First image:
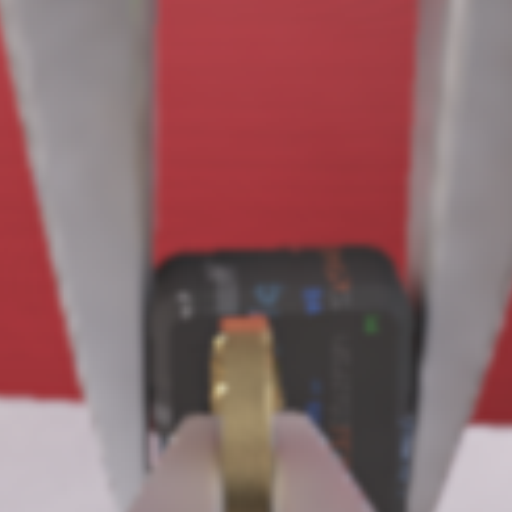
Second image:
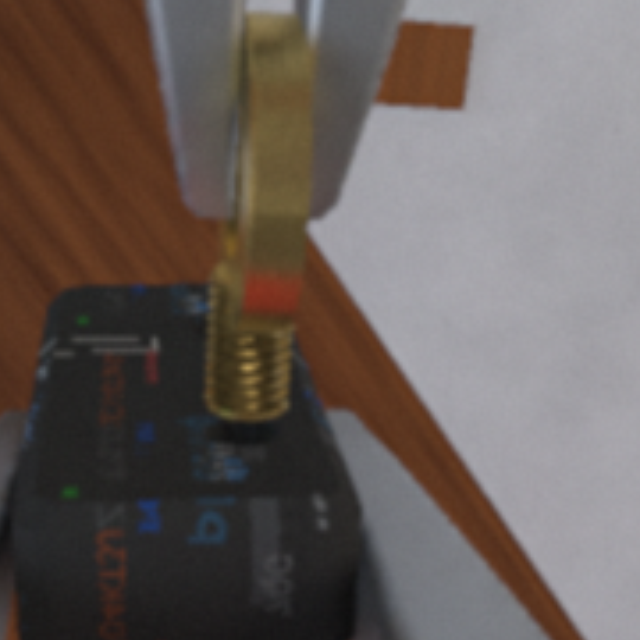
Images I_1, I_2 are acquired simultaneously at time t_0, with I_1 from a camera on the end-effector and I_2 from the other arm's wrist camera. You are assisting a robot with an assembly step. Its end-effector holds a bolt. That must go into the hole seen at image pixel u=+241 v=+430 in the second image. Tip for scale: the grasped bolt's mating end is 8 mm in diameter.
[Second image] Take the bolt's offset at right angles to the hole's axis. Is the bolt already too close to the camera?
Yes
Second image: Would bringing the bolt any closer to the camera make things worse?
Yes
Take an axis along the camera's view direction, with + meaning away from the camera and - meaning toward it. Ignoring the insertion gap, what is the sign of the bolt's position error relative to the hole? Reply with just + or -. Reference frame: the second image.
-
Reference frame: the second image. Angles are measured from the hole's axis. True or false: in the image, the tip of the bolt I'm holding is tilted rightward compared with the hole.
False
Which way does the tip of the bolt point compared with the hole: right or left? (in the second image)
Left
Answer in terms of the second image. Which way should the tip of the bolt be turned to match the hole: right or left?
Right
